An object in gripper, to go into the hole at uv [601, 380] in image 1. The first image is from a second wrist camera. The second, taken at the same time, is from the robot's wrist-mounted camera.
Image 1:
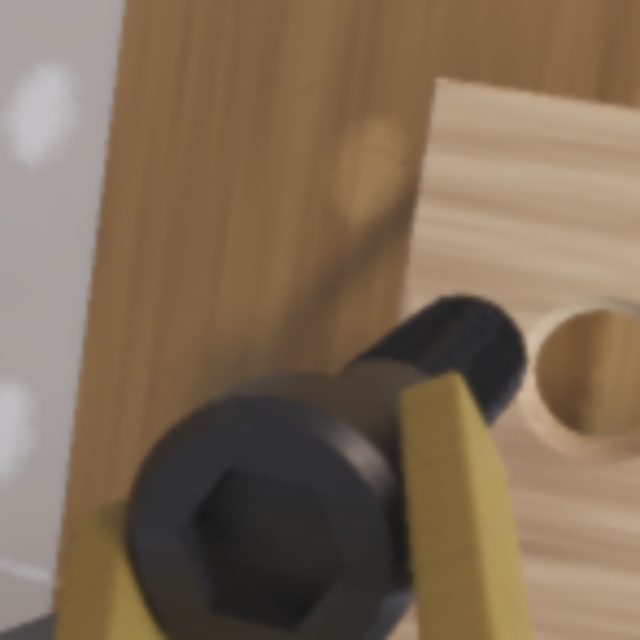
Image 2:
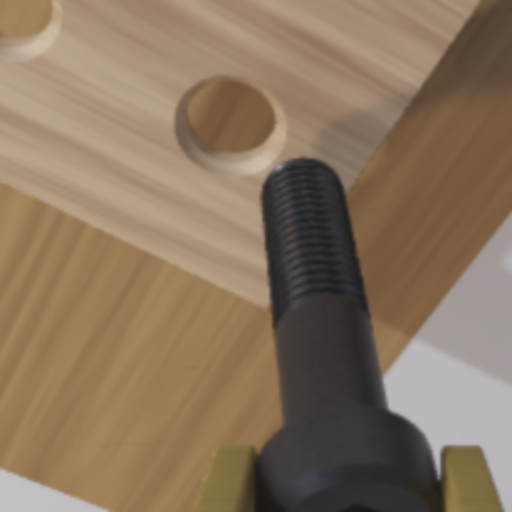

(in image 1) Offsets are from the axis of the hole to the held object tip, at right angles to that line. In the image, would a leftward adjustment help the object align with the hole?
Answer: No

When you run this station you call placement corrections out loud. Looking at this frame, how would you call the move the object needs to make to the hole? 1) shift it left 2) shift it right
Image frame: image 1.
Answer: 2

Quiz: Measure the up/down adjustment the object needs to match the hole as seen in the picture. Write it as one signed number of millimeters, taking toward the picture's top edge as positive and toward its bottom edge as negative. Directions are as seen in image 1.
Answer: -3.8 mm

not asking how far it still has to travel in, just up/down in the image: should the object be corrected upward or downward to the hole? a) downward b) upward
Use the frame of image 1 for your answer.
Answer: a

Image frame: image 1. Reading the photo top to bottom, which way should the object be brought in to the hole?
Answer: Toward the bottom

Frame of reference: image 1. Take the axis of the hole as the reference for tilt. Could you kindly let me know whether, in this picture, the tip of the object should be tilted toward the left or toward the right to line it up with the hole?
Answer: The tip should be tilted toward the left.

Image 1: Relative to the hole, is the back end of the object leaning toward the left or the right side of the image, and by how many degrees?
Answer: Toward the left side, 6 degrees
